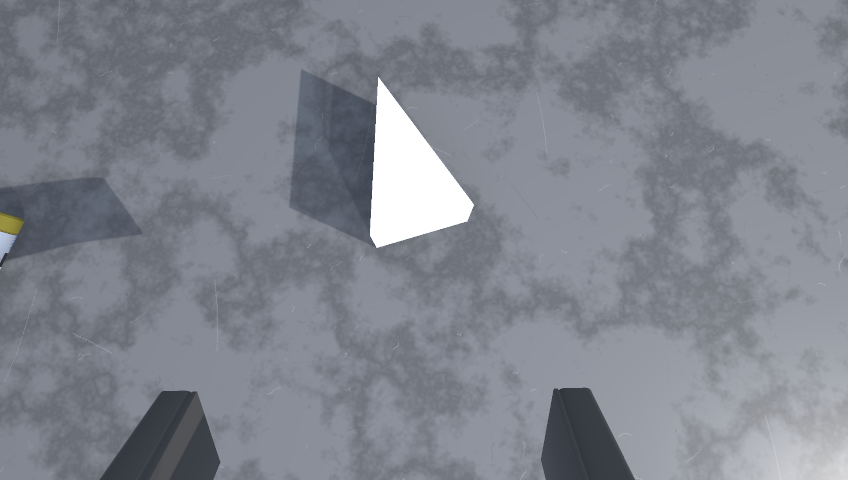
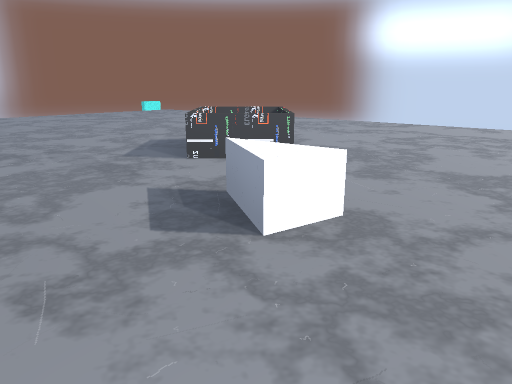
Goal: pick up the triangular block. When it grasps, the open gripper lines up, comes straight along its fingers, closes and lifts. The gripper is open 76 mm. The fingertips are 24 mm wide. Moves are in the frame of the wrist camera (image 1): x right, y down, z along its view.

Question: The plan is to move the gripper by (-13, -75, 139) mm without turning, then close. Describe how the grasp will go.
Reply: A finger hits the triangular block on the way in.
